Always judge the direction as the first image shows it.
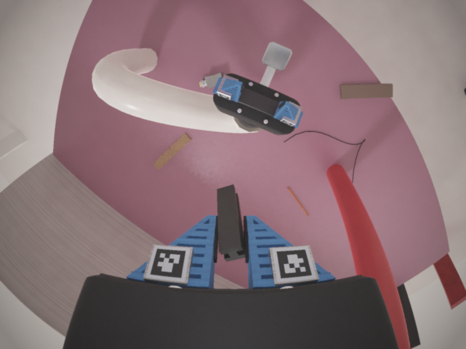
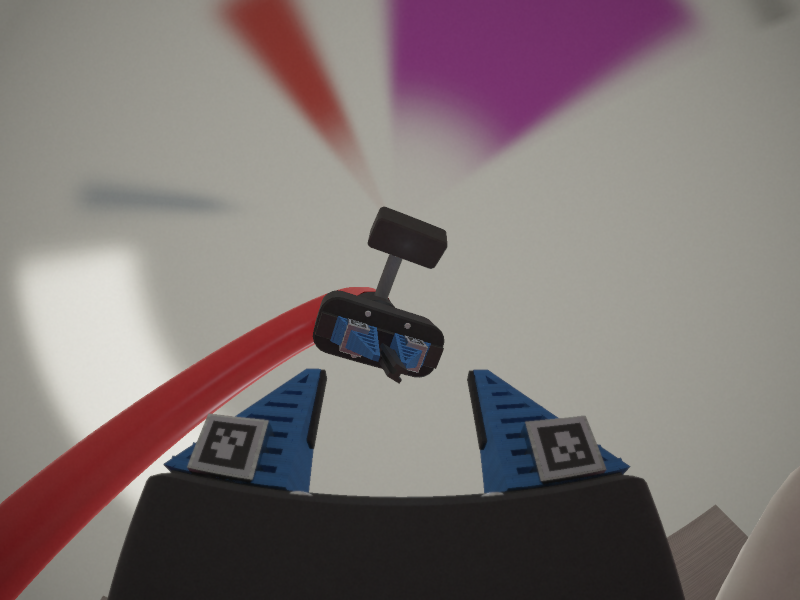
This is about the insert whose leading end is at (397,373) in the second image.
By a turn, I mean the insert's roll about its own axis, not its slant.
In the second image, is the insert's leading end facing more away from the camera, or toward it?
toward
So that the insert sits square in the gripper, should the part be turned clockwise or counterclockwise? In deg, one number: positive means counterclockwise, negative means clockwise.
-18
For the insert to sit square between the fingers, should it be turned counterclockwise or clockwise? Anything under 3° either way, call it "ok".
clockwise
